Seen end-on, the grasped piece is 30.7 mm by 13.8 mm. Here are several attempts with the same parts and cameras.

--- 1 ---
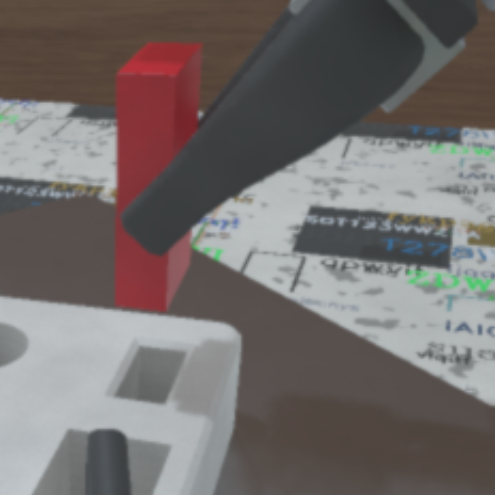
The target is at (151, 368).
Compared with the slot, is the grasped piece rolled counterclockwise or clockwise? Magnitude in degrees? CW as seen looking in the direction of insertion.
0°

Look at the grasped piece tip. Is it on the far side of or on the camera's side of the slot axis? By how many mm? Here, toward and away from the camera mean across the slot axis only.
0.3 mm to the camera's side

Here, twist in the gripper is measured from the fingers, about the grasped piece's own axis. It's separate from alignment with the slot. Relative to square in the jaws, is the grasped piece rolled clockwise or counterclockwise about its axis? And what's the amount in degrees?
0°

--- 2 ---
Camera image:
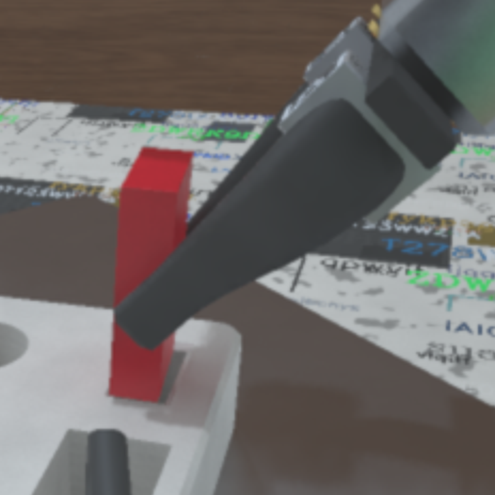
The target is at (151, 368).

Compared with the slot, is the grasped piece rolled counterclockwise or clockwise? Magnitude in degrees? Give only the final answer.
4° counterclockwise

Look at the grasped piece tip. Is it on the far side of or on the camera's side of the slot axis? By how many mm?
5.4 mm to the camera's side

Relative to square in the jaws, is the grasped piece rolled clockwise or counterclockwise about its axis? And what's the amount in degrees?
3° counterclockwise

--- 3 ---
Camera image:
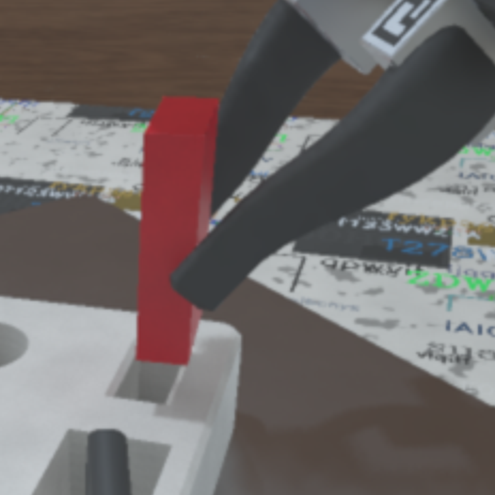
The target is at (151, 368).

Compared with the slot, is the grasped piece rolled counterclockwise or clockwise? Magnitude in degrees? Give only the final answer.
4° counterclockwise

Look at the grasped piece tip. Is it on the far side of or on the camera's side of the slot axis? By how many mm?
9.6 mm to the camera's side

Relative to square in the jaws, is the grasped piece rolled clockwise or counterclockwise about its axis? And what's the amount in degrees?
20° clockwise

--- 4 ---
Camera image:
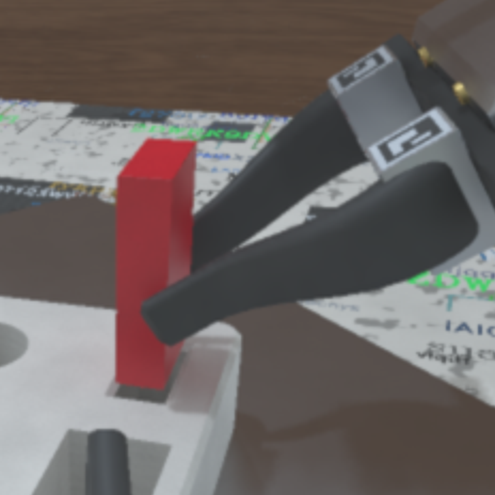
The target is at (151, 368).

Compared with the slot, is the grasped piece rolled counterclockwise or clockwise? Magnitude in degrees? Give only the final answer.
0°

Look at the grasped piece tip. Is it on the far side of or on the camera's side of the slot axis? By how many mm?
0.0 mm

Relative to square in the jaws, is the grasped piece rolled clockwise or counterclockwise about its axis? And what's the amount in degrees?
13° clockwise

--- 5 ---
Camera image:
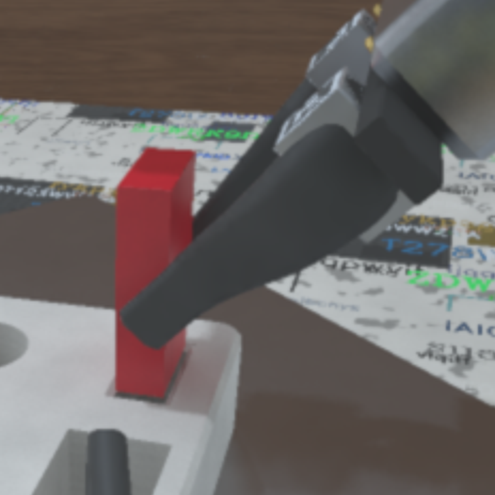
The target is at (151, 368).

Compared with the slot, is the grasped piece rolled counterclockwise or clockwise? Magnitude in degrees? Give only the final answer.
0°

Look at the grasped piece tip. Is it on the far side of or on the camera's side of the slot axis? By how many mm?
0.0 mm

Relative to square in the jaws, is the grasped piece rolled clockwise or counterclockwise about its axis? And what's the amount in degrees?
0°

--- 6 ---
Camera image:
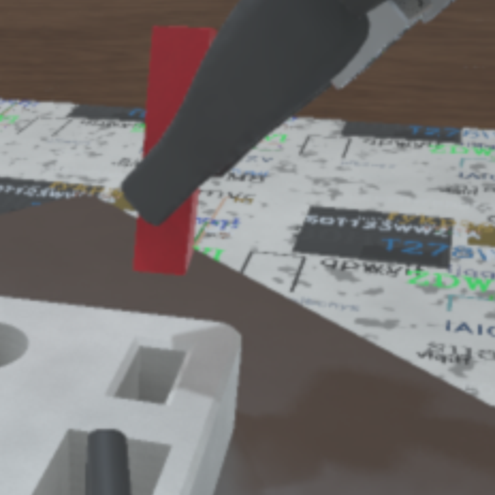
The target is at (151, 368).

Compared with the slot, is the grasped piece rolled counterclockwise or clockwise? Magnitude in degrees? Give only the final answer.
7° counterclockwise

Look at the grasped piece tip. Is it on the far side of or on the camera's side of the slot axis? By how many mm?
5.9 mm to the far side

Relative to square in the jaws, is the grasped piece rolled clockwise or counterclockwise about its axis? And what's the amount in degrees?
21° counterclockwise

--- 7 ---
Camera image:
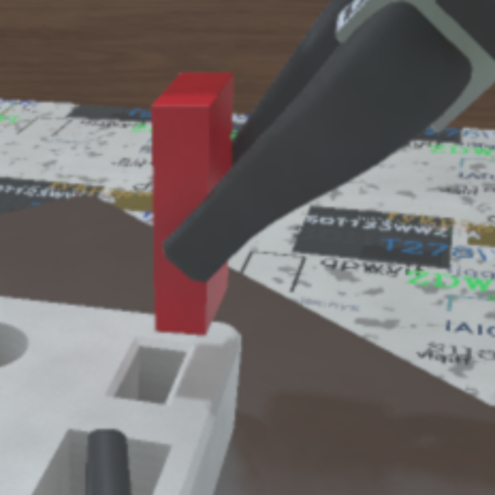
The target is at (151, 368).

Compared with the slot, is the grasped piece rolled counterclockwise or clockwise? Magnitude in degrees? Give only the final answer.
1° clockwise

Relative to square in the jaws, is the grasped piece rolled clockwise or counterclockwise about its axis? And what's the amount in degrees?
4° clockwise

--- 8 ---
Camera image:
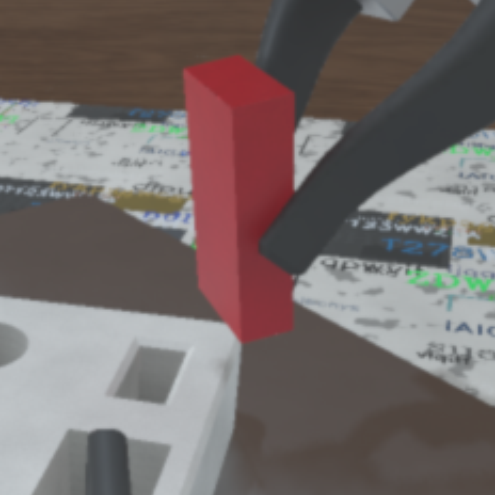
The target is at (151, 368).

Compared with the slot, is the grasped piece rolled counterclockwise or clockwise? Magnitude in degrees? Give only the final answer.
31° counterclockwise

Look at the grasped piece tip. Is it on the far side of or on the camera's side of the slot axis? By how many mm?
11.9 mm to the camera's side

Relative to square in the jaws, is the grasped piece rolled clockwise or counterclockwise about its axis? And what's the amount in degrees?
5° clockwise
